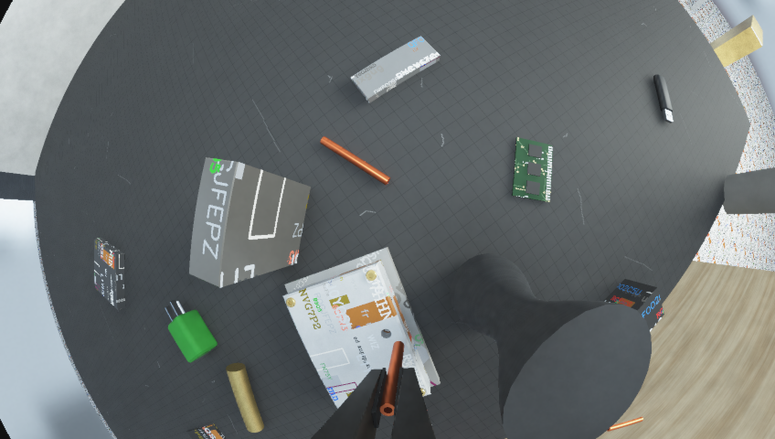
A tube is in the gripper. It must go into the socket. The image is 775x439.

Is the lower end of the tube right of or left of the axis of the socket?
right
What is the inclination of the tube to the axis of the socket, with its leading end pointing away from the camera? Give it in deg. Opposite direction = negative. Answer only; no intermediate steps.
0
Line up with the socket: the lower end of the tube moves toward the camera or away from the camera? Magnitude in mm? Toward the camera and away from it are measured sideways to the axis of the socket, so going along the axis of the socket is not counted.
3 mm away
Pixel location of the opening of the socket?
(385, 333)
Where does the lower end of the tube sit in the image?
(398, 345)
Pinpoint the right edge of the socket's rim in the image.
(390, 334)
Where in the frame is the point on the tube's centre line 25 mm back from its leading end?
(395, 367)
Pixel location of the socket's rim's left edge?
(380, 332)
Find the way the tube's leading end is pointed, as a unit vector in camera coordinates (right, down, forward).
[0.08, 0.01, 1.00]
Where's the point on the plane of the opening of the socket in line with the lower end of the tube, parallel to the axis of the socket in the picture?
(400, 333)
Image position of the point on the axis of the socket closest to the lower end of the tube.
(382, 346)
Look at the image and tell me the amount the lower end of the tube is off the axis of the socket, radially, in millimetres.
9
